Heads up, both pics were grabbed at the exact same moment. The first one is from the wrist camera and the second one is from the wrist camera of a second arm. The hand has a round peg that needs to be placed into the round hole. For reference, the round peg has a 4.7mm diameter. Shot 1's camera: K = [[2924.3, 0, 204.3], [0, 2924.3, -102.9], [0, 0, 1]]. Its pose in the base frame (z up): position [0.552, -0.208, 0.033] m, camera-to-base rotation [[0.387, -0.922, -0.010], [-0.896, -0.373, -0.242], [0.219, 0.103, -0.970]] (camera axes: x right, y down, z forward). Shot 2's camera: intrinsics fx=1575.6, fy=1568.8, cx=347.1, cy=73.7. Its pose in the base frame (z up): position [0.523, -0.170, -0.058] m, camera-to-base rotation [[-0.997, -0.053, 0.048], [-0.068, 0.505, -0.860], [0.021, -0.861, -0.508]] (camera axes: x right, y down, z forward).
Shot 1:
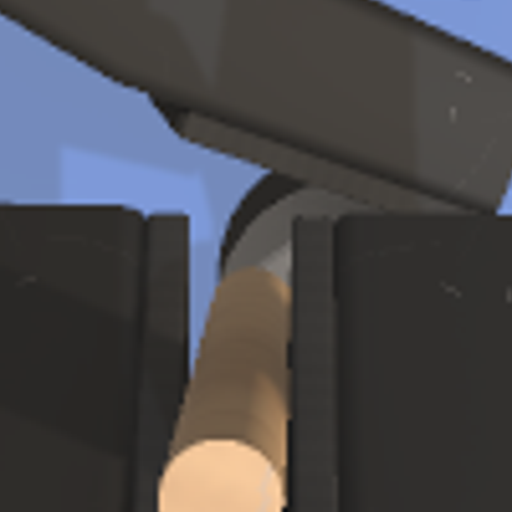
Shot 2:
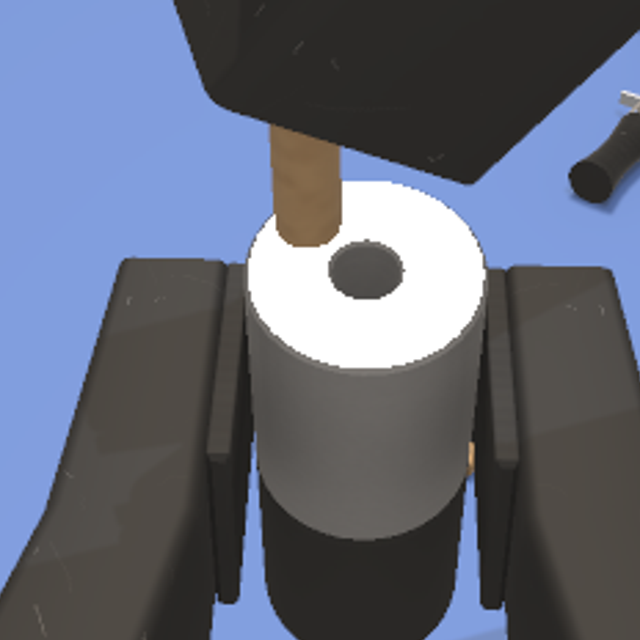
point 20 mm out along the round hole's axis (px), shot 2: [369, 99]

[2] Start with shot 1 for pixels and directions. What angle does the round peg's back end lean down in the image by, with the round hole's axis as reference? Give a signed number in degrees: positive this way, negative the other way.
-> -1
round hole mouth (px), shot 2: [366, 269]

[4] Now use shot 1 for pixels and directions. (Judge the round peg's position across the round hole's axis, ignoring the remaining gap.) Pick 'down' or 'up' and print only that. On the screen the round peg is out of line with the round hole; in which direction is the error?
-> up

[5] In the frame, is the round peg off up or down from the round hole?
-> up
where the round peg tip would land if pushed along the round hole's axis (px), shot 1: [251, 268]
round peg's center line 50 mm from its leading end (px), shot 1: [224, 480]
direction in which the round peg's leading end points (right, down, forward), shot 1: [0.04, 0.01, 1.00]
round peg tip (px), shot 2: [307, 222]
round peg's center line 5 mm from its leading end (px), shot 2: [306, 176]
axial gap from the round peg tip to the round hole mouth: 17.2 mm
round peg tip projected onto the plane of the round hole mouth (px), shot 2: [311, 364]
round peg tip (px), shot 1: [252, 309]
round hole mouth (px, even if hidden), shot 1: [370, 382]
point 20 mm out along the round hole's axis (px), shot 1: [385, 444]

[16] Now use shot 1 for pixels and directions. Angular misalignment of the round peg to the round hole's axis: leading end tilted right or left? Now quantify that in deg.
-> right, 1°

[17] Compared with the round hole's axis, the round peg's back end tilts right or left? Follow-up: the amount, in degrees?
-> left, 1°
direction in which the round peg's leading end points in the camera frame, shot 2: [0.00, 0.69, 0.73]
